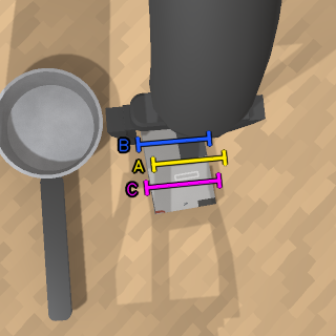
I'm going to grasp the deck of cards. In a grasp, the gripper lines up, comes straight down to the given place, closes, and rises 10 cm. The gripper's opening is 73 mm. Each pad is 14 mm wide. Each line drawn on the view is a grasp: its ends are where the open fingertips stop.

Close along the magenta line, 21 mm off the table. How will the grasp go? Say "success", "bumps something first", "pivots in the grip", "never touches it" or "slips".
never touches it
